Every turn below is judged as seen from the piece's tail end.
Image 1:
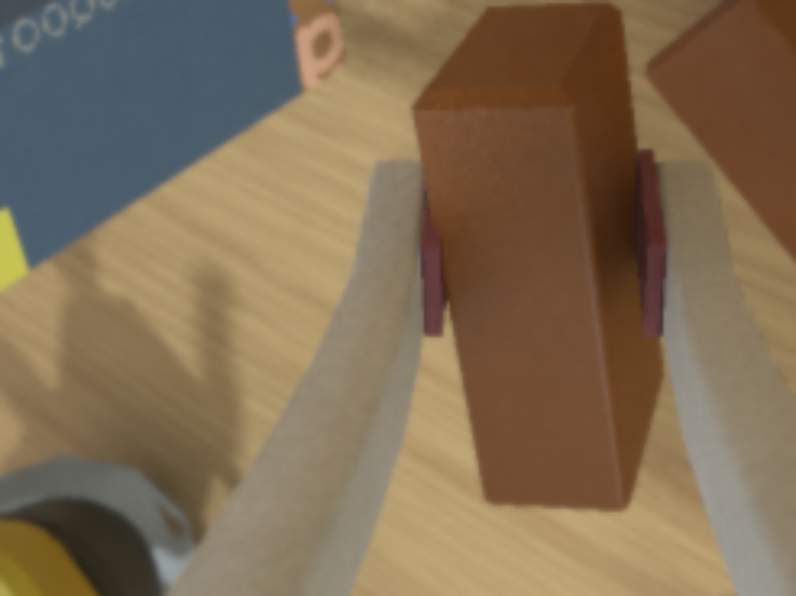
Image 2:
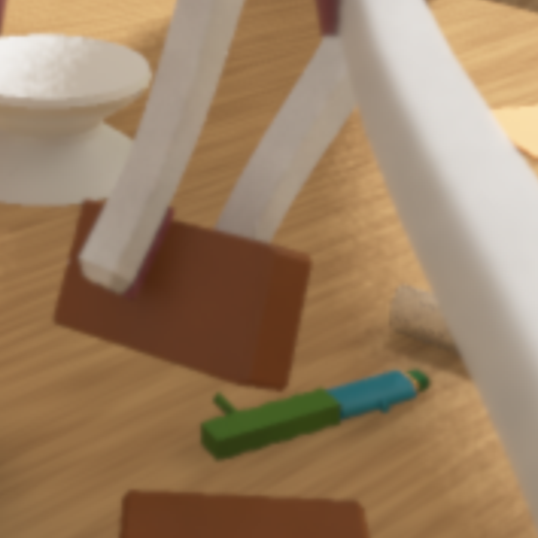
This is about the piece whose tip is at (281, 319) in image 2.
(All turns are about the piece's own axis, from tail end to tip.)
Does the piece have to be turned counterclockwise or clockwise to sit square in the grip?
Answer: Counterclockwise
